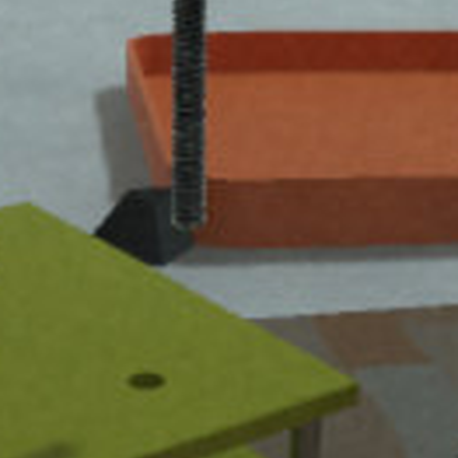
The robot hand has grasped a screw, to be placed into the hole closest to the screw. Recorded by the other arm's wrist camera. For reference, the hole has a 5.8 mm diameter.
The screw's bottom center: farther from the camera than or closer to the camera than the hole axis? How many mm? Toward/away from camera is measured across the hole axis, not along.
closer, 4.0 mm

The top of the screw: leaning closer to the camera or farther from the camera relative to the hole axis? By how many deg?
farther, 1°

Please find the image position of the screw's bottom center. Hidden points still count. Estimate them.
(188, 224)

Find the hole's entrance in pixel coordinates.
(146, 381)

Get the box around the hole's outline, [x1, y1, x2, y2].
[127, 372, 165, 389]

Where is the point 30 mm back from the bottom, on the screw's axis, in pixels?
(189, 9)

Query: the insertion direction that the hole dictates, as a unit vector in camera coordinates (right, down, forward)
[0.05, 0.90, 0.43]

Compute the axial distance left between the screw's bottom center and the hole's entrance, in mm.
26.3 mm

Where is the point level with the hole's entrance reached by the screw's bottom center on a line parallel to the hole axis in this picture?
(187, 393)

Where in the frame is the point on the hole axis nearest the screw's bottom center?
(144, 214)

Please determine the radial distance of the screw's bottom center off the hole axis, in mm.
7.3 mm
